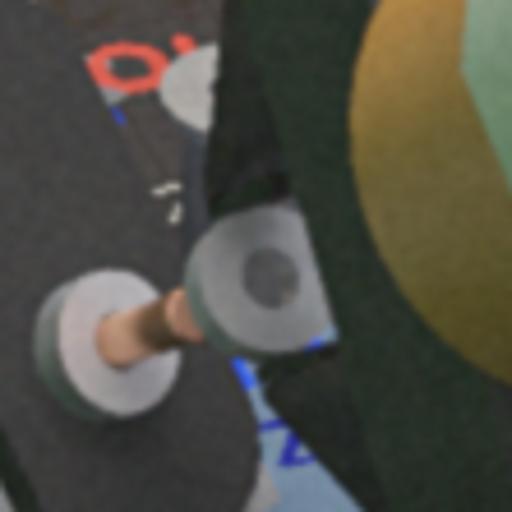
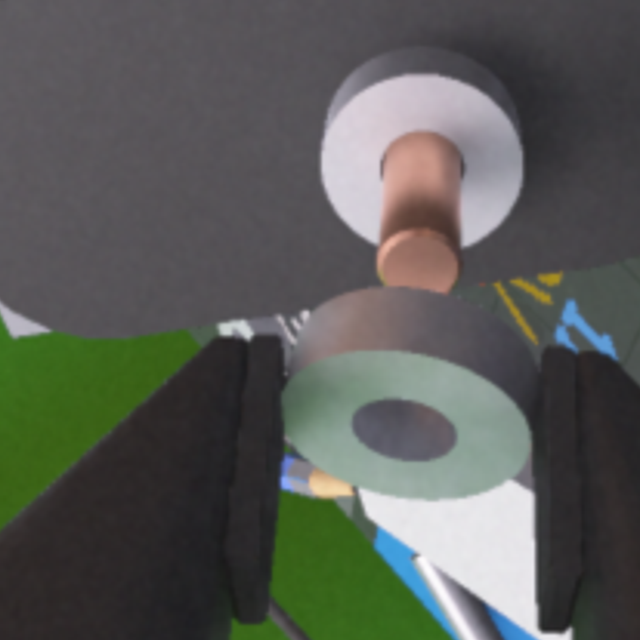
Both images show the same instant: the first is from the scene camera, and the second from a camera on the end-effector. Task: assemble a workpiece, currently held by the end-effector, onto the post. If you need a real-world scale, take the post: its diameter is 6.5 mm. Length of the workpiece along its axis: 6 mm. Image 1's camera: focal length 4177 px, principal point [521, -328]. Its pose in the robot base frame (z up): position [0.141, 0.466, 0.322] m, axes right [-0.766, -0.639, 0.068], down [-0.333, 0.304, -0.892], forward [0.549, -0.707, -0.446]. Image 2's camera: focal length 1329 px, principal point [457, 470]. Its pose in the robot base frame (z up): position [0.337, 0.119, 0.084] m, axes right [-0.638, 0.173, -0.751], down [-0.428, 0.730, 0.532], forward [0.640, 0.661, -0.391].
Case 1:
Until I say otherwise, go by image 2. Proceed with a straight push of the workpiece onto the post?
Not yet. Tilt the workpiece's tail end 8 degrees to the right and 14 degrees nearer to the camera, pivoting on its leading end. Then slide it straight on.
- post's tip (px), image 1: [192, 314]
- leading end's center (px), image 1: [254, 292]
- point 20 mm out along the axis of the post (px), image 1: [295, 277]
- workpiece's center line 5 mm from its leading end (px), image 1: [269, 279]
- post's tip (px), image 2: [420, 268]
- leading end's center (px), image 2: [416, 366]
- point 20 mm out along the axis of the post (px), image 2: [415, 441]
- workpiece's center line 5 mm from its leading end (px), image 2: [405, 425]
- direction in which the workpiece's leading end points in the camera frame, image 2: [0.14, -0.82, 0.55]
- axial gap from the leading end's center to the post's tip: 12.1 mm
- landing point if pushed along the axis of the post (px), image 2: [419, 268]
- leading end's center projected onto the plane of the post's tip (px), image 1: [192, 314]
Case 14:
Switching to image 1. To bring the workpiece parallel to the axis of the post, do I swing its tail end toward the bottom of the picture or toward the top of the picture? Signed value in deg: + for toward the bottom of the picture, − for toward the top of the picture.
8
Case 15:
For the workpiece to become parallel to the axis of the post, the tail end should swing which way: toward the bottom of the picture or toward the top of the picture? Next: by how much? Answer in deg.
down, 8 degrees
